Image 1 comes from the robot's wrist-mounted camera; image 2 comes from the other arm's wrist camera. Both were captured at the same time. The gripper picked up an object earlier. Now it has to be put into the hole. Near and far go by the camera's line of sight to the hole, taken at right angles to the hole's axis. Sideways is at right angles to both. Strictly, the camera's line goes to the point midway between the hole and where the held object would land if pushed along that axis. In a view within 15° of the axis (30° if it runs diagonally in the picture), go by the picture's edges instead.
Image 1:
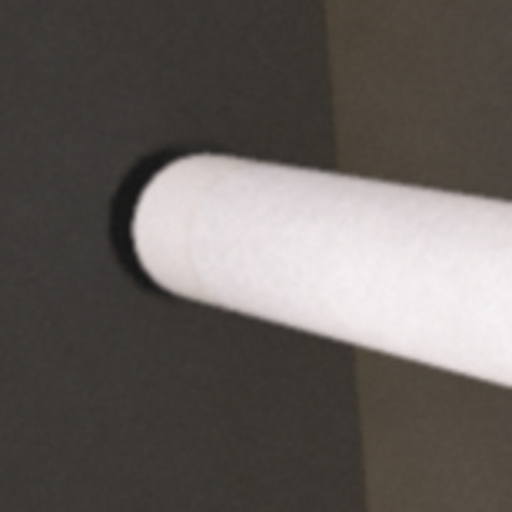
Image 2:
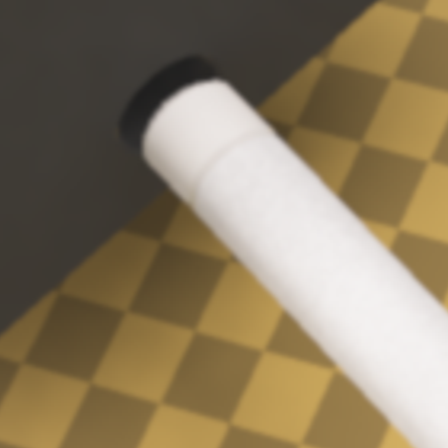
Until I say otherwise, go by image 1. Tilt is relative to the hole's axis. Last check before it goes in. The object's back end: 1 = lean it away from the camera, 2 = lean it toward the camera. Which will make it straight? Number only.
2
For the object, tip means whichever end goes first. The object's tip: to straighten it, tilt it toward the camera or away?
Away, by 2°.
